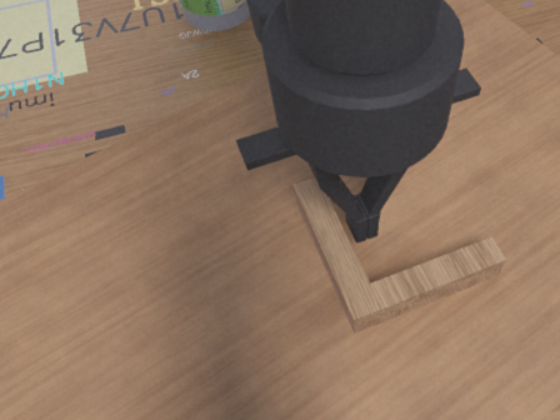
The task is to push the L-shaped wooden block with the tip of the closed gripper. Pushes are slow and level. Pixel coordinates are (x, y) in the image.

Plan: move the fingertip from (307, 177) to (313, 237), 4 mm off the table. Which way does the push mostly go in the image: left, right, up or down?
down

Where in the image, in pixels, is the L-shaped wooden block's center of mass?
(379, 263)

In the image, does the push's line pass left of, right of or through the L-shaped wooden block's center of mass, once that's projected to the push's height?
Left of it

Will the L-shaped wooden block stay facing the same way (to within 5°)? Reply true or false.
false
